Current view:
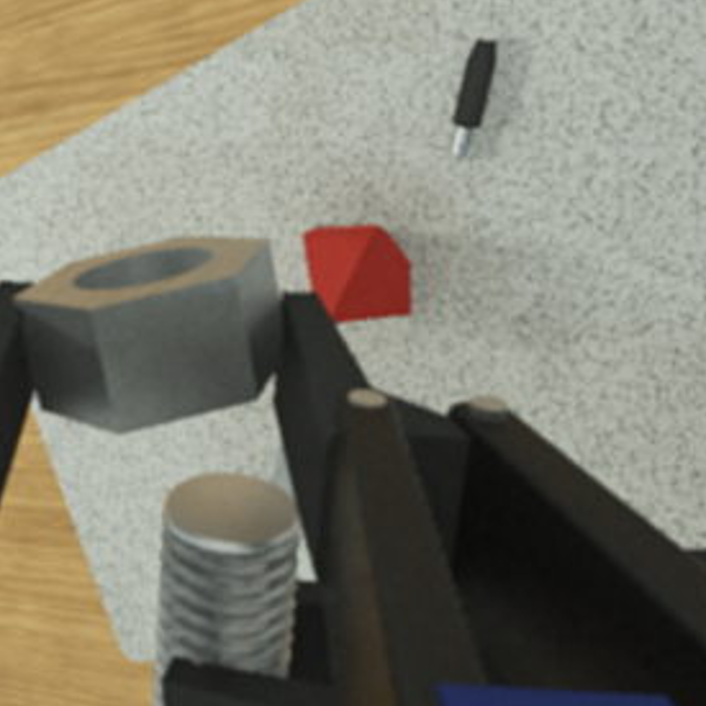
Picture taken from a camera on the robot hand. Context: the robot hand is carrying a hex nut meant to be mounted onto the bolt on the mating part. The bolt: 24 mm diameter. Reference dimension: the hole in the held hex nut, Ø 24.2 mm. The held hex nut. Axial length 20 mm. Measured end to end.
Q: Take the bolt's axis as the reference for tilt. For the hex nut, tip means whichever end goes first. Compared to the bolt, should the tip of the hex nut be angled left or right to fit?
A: Left.

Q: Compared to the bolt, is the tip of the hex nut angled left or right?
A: Right.

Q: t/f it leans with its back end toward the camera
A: false

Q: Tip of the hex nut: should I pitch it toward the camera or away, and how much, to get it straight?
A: Away, 4°

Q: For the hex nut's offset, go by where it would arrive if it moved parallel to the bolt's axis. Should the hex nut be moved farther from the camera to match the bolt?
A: No

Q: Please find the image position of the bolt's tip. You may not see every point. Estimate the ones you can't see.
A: (231, 505)

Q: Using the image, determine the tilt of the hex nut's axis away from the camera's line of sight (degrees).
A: 71

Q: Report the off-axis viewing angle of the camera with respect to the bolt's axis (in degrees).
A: 58

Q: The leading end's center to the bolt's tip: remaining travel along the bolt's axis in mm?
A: 17 mm

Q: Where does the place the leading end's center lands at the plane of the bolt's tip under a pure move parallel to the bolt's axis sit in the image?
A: (162, 470)

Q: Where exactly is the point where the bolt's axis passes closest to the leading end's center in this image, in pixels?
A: (238, 411)
